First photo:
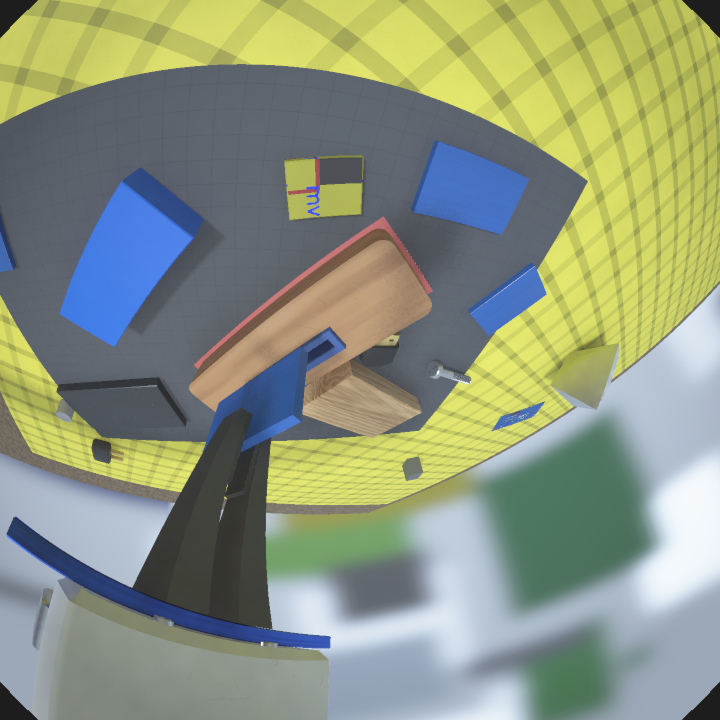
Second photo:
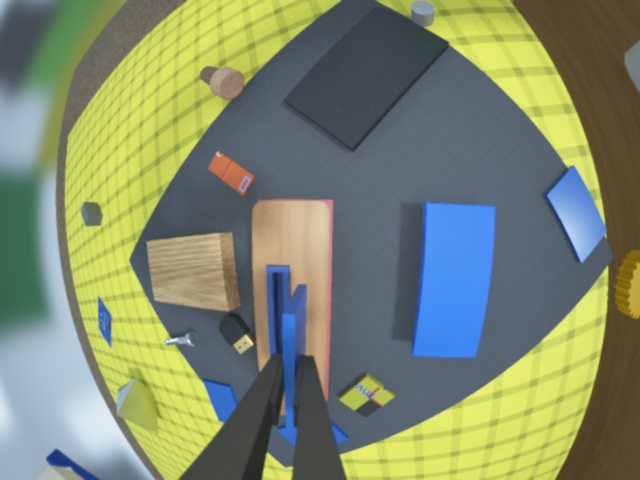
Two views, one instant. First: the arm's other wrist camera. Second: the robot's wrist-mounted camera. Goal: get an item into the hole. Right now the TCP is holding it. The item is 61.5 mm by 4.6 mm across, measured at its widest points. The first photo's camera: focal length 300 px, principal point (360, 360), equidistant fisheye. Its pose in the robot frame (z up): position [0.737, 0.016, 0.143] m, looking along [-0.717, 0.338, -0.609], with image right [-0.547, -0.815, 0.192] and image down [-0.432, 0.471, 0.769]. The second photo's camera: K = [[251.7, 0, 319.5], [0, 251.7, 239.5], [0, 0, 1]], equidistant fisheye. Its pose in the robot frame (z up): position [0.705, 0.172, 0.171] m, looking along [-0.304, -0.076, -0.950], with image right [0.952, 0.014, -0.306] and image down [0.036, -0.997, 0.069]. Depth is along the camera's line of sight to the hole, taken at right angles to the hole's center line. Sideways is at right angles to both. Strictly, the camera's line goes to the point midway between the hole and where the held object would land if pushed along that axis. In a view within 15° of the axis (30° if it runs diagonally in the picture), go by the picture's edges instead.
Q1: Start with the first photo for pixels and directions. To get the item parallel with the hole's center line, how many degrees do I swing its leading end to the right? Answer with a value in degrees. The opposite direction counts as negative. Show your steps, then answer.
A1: Leading end at (258, 380)
30 mm back along its center line: (246, 427)
If it were straight, that would be at (243, 426)
The difference has a component of 3.8 px to the right
At about 2.33 px/mm, that's 3.8 / 2.33 = 1.6 mm
Its tail end leans asin(1.6 / 30) = 3° that way, so its leading end points to the left
Answer: 3

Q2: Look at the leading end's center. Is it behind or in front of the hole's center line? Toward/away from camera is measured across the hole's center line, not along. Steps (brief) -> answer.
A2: The first photo: leading end at (258, 380), hole at (288, 370)
The second photo: leading end at (301, 337), hole at (278, 320)
Let g be the gap along the axis, d the offset away from the first photo's camera, and s the offset to the right in the first photo
s ≈ -14.2 mm
In the first photo it looks 8.3 mm out along the axis: 0.66 g + 0.75 d + 0.05 s = 8.3
In the second photo it looks 3.6 mm out along the axis: 0.42 g - 0.52 d + 0.74 s = 3.6
Solving: g = 23.2 mm, d = -8.4 mm
Answer: in front
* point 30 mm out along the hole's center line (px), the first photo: (279, 408)
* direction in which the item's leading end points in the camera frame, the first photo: [-0.07, -0.62, 0.78]
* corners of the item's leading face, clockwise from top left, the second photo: (298, 283), (307, 284), (305, 381), (297, 380)
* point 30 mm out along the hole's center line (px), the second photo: (269, 342)
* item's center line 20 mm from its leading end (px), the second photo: (296, 356)
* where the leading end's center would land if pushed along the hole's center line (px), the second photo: (304, 321)
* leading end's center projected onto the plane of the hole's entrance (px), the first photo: (268, 352)

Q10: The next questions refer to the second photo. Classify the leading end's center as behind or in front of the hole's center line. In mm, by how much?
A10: 5.1 mm in front

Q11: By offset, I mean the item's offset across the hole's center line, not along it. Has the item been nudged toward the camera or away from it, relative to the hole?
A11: Toward it
